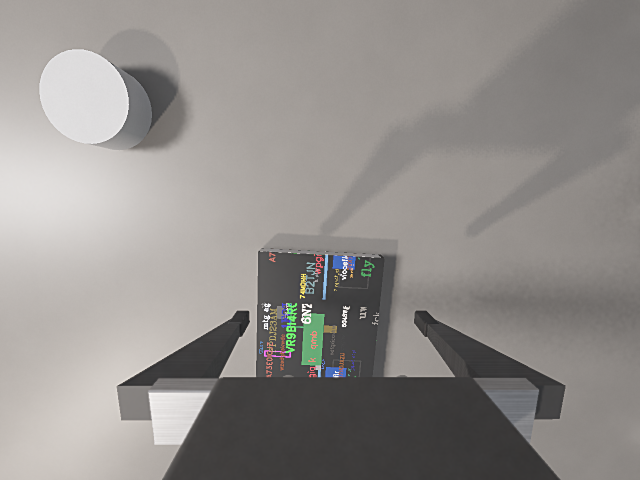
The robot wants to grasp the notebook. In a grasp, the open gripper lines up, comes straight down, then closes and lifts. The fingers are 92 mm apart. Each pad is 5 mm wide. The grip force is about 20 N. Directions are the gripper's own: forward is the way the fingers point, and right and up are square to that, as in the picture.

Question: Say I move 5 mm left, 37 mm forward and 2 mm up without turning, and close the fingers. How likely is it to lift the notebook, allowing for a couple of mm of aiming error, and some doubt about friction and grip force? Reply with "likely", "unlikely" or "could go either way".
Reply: could go either way

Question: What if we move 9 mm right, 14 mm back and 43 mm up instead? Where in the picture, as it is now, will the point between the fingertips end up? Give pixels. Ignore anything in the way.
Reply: [353, 247]

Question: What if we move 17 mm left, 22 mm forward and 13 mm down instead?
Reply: [304, 319]

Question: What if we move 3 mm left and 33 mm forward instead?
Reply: [324, 294]

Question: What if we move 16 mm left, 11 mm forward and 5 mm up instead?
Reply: [303, 300]
